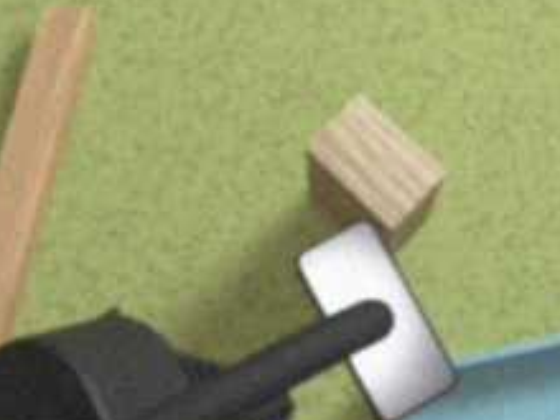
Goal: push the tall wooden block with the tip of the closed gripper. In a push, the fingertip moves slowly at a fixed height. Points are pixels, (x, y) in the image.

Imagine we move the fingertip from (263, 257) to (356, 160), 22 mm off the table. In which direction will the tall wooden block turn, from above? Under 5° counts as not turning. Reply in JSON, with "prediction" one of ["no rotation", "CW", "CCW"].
{"prediction": "CW"}
